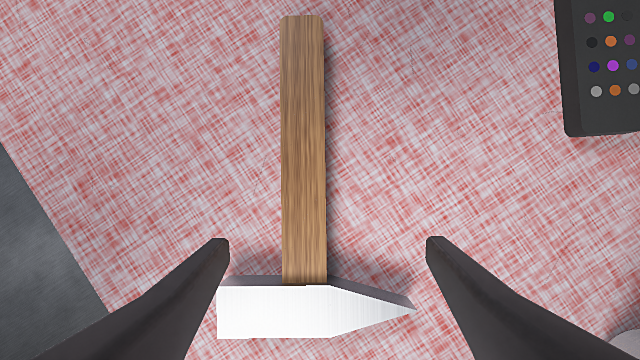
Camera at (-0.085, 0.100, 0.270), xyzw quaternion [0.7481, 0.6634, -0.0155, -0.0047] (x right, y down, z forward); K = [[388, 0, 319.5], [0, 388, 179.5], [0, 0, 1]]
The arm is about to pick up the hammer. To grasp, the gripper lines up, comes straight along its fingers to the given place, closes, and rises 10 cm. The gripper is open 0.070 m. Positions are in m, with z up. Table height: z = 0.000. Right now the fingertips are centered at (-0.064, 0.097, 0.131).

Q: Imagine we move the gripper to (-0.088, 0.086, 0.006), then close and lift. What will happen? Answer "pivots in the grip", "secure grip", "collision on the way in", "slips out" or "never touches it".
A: pivots in the grip
